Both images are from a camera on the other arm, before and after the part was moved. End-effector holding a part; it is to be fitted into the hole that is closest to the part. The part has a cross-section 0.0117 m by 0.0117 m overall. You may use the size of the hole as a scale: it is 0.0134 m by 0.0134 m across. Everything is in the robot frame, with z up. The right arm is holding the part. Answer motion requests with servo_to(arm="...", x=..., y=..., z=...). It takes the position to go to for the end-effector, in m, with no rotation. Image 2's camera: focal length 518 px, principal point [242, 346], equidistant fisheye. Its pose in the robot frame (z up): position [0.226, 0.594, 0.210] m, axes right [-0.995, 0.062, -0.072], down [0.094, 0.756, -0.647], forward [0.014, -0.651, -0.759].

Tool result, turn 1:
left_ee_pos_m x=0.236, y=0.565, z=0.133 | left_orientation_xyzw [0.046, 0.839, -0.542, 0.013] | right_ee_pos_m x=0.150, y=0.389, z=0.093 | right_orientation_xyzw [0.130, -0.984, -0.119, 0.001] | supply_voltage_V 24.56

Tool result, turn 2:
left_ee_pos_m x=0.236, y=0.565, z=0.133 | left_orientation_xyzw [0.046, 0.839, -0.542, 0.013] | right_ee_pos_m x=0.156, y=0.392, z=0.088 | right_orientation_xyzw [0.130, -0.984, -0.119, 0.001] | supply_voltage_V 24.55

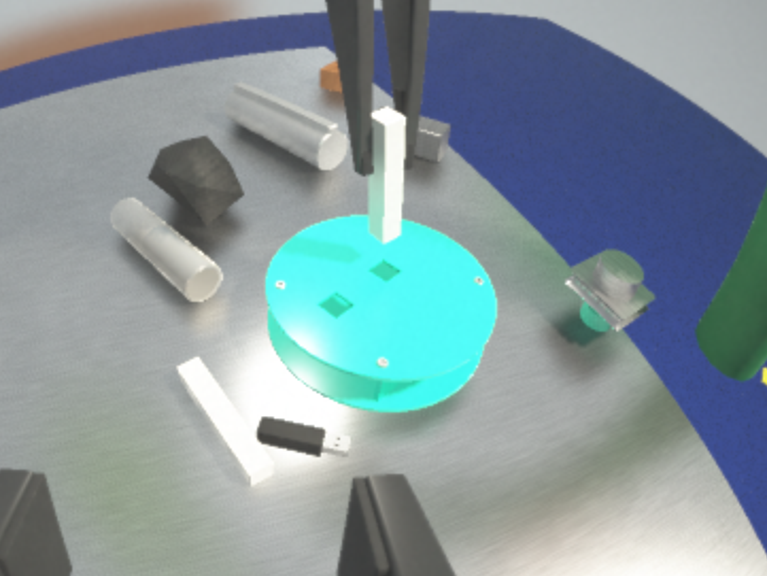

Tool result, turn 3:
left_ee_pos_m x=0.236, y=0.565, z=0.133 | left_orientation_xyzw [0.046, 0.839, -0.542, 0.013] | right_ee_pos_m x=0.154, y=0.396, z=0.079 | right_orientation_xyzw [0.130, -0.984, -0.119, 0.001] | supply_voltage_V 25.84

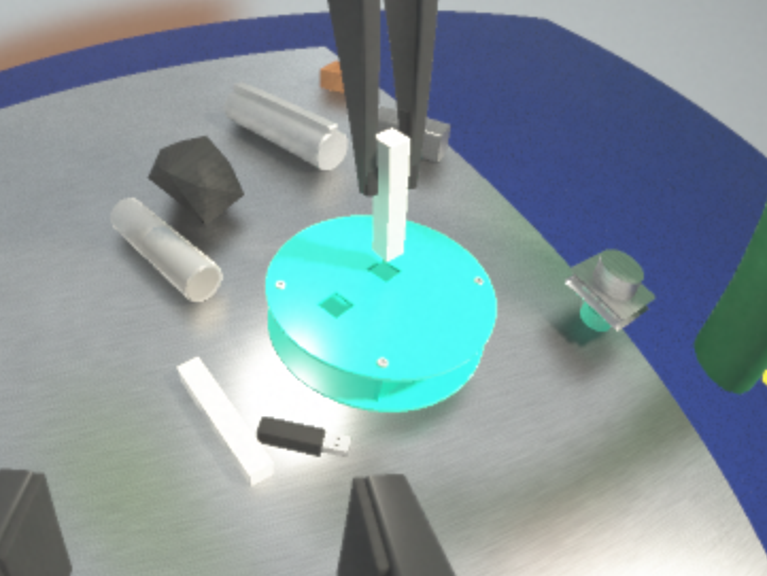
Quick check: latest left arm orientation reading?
[0.046, 0.839, -0.542, 0.013]
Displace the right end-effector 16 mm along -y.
servo_to(arm="right", x=0.154, y=0.380, z=0.079)
